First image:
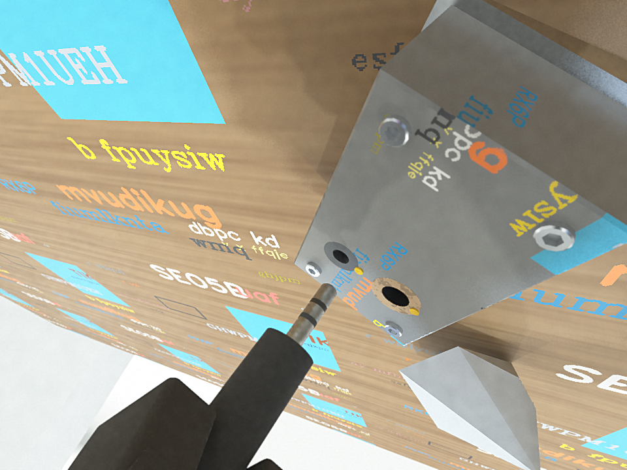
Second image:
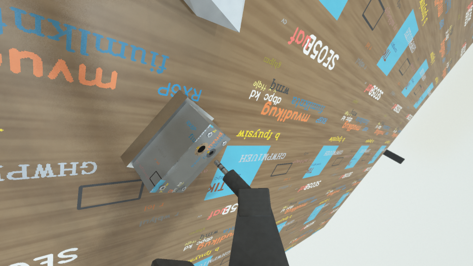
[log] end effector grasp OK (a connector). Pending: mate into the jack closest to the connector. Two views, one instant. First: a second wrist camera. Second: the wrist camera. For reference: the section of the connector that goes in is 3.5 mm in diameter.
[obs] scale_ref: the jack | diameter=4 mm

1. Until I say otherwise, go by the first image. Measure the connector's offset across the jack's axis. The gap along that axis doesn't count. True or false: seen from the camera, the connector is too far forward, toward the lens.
True
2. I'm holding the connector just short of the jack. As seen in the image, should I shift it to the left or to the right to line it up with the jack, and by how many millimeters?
To the left, 2 mm
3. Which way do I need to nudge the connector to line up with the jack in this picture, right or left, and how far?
Left, 2 mm
